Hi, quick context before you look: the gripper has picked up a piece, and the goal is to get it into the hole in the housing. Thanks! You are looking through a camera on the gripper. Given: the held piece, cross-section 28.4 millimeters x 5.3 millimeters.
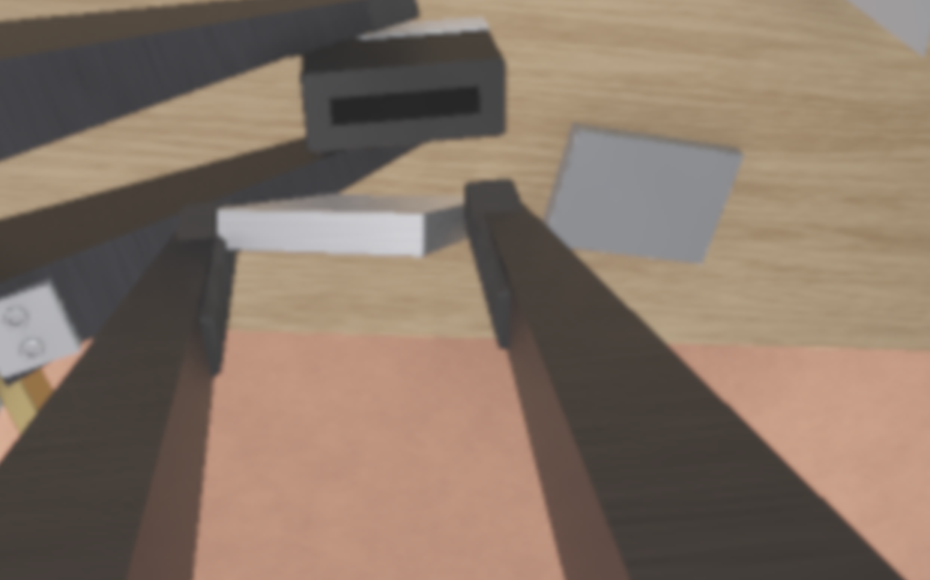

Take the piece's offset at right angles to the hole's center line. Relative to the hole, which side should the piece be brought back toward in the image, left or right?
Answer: Right
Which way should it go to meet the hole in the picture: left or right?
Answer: Right
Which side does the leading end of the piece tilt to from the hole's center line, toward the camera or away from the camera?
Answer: away
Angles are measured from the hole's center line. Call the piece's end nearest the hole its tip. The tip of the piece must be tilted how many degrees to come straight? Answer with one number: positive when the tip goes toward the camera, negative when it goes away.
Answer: +30°
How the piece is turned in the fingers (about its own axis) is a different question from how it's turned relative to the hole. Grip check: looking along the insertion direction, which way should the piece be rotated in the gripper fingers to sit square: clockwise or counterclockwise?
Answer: Counterclockwise
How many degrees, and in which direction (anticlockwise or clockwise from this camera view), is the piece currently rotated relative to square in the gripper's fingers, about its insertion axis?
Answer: 5°, clockwise
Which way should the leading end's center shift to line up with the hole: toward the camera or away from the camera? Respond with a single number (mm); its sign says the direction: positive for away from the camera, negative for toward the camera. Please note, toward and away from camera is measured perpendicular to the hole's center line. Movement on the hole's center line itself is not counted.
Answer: -6.6
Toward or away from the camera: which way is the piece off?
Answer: Away from the camera
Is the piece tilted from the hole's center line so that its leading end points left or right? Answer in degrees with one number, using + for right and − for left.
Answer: +17
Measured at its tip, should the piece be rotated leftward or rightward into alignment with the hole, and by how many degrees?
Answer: Leftward, 17°
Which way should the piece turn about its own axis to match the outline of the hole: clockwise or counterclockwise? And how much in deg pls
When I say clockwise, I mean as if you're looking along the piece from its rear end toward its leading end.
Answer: 0 degrees
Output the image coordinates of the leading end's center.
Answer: (410, 211)
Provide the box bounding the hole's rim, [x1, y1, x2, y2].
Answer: [329, 86, 479, 126]
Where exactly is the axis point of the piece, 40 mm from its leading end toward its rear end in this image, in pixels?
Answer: (322, 230)
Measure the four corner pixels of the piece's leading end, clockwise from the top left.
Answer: (332, 194), (493, 196), (493, 229), (332, 225)
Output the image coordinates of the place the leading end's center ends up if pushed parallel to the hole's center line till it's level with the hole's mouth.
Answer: (397, 139)
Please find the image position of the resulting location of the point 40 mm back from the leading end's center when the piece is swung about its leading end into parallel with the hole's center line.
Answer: (437, 361)
